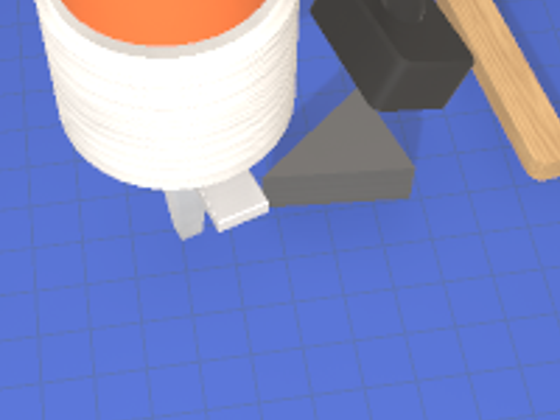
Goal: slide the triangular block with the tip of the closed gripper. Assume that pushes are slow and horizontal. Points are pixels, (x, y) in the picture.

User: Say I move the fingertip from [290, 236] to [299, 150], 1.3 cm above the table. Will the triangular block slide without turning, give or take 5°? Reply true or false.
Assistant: false
